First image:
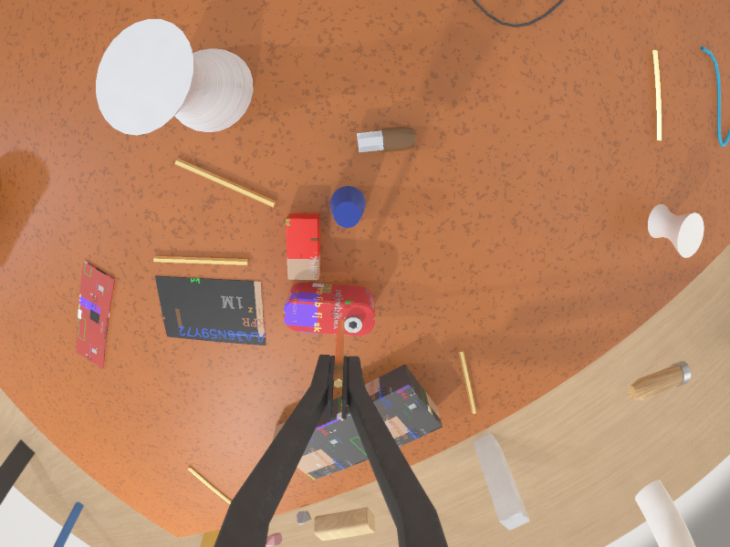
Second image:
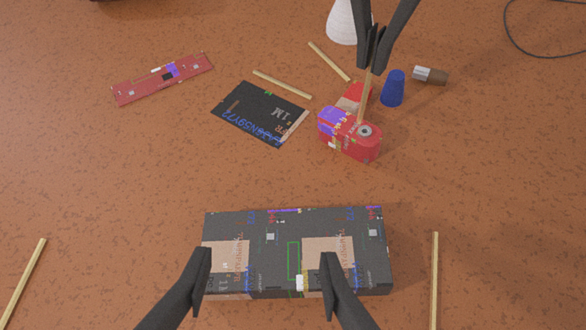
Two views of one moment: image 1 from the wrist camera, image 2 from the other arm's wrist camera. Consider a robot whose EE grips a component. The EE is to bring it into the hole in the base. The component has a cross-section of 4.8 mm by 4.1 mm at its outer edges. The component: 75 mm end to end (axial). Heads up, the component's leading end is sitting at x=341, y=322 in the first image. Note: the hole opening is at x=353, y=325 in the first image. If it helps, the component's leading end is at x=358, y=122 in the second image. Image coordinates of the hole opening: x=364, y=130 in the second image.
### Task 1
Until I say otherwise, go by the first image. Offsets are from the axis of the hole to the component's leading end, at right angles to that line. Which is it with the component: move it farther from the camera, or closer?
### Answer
Move it farther from the camera, 3.3 mm.

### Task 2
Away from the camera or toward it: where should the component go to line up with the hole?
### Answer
Away from it

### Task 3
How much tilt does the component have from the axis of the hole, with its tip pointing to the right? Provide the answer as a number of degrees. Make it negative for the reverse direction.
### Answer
-0.3

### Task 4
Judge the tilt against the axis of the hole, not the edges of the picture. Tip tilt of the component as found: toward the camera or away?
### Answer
As found, the tip is tilted 9.3° away from the camera.

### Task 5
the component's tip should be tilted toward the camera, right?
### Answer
yes

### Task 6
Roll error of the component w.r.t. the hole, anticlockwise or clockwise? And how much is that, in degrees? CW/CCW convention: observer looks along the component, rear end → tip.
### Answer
Unclear from this view: somewhere between 6.0° clockwise and 30.0° anticlockwise. A closer look or another angle would help.

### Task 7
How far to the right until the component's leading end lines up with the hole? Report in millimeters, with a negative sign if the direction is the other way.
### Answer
7.6

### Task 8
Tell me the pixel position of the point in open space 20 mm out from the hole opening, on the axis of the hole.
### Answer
x=353, y=342

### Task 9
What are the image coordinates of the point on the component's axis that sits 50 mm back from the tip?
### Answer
x=339, y=358

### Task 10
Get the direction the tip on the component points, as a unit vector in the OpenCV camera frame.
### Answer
[-0.04, -0.23, 0.97]

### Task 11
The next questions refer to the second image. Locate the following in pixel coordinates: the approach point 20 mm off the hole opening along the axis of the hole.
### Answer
x=367, y=114

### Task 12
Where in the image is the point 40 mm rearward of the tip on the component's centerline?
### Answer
x=367, y=83

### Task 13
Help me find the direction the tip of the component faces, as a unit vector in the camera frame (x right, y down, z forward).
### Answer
[-0.03, 0.65, 0.76]

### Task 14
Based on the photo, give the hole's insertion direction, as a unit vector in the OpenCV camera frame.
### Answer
[0.06, 0.54, 0.84]

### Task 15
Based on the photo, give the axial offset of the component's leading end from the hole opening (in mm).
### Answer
2.1 mm

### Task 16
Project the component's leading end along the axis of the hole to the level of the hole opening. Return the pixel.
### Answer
x=358, y=124

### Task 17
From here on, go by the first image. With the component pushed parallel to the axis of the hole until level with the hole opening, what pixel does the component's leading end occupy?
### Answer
x=341, y=320
